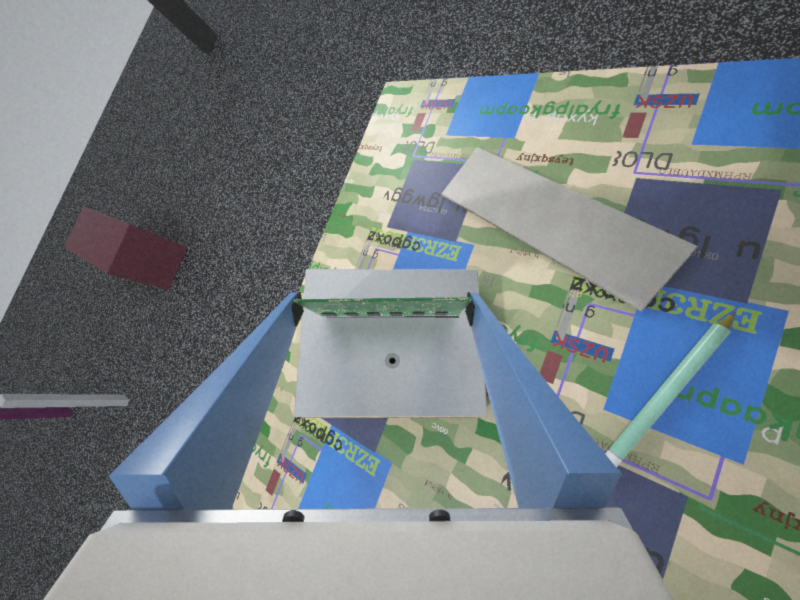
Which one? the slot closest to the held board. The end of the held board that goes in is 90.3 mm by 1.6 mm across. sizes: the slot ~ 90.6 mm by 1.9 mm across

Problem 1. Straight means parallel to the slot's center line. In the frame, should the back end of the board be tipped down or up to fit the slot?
up
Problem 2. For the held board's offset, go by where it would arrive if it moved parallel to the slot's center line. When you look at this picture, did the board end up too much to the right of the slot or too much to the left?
left
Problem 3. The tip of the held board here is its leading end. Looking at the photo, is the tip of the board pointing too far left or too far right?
It's pointing too far right.
